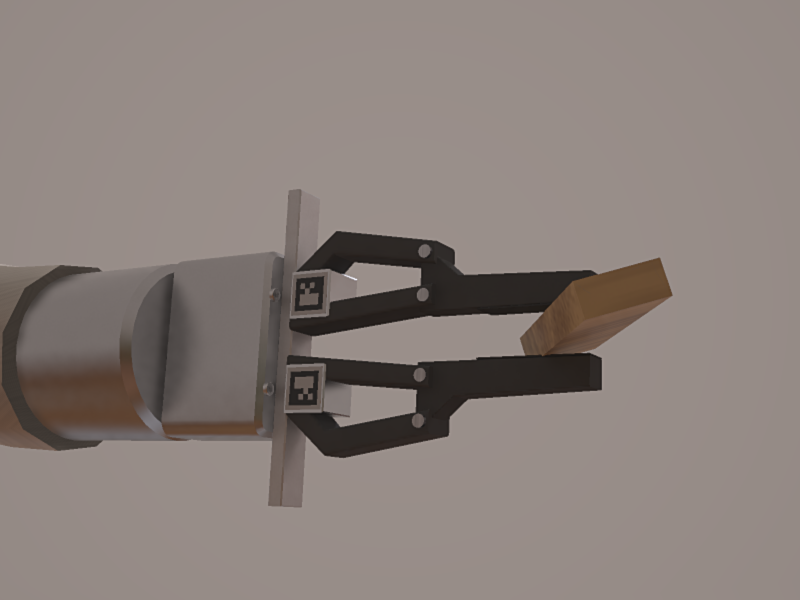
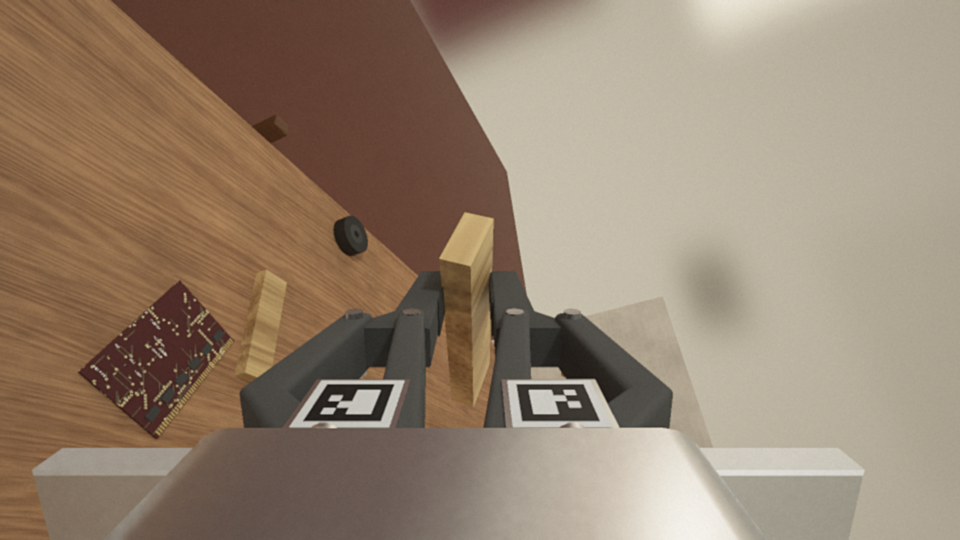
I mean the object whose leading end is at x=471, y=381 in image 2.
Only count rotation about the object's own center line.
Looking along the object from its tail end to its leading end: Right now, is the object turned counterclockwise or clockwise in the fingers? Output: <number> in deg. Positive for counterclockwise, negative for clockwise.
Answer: -18
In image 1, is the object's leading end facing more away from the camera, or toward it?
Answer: Toward
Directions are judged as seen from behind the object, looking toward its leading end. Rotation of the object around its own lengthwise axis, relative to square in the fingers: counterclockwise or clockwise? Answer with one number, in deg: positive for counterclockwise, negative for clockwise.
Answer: -18
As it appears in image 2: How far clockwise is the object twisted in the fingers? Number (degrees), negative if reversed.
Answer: 18
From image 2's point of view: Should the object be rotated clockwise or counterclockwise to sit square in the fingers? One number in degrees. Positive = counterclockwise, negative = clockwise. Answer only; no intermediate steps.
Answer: 18
